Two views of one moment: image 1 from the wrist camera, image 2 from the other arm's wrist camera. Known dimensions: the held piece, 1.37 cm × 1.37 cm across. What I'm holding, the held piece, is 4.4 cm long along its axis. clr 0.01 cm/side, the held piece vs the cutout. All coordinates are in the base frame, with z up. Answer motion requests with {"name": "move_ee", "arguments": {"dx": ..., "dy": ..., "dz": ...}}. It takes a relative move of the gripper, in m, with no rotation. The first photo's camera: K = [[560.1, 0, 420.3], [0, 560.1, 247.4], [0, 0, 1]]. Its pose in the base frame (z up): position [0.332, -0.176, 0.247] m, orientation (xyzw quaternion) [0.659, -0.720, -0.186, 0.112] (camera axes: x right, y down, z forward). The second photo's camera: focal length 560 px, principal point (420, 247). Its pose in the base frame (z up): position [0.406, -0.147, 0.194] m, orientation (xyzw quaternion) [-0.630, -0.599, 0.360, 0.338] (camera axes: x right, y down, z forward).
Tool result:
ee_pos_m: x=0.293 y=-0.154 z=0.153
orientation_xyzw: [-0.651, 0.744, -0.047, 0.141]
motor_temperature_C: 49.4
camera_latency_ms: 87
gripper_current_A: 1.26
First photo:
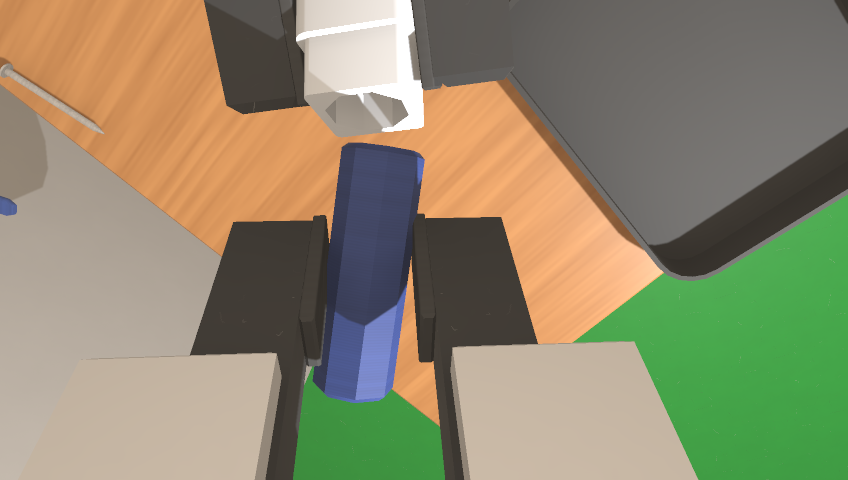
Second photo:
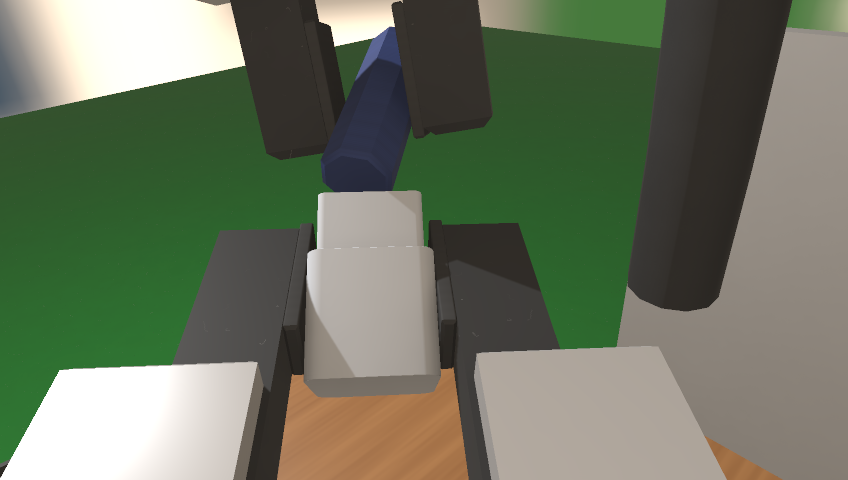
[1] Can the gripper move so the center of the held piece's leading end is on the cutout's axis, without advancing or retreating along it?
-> {"name": "move_ee", "arguments": {"dx": 0.000, "dy": 0.003, "dz": 0.000}}
